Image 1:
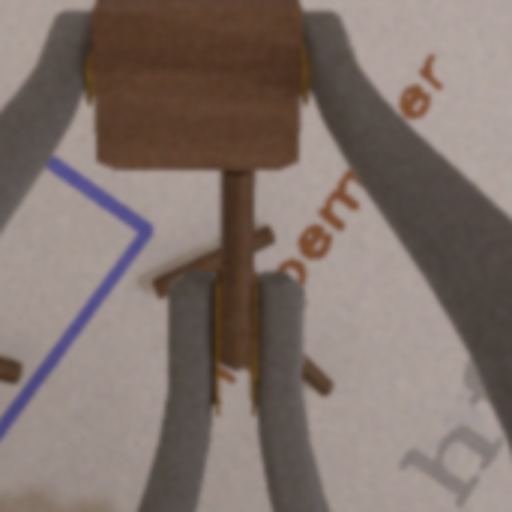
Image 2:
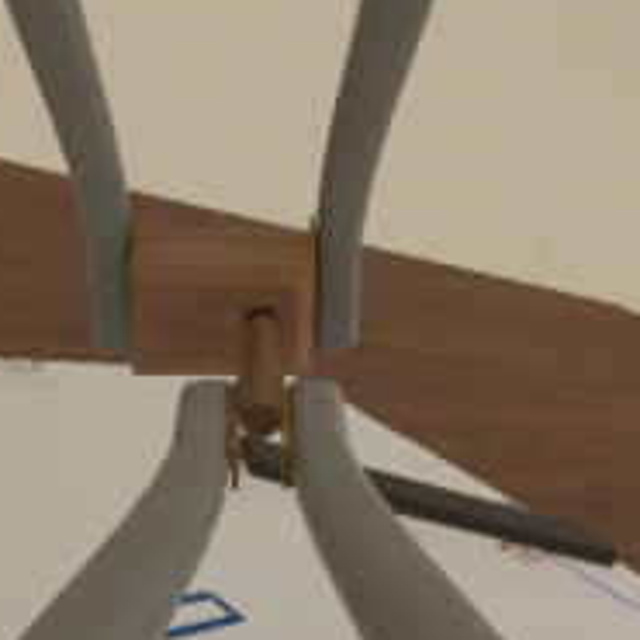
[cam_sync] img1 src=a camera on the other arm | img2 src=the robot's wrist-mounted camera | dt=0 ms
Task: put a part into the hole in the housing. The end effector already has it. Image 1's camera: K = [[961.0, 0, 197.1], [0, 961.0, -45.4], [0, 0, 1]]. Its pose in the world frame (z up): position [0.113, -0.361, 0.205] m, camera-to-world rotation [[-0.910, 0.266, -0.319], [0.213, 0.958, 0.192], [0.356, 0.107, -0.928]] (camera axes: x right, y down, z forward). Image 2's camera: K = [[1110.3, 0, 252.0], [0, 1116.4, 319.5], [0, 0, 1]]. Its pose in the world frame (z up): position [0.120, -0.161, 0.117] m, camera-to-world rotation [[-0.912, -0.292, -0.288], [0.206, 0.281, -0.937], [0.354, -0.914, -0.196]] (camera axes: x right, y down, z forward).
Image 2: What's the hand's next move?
It's lined up and straight, so slide it straight in.
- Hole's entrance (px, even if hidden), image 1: (238, 152)
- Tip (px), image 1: (238, 166)
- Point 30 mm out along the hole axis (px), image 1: (236, 342)
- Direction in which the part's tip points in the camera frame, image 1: [0.00, -0.97, -0.23]
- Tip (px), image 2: (260, 329)
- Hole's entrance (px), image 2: (260, 324)
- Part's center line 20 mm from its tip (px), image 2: (260, 383)
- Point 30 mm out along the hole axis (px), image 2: (260, 409)
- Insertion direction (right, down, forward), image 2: [0.01, -0.32, 0.95]
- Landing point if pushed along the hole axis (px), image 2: (260, 324)
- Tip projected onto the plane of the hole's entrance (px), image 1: (238, 152)
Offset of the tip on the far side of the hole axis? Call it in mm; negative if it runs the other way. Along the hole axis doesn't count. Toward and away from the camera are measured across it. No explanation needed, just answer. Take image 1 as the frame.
0
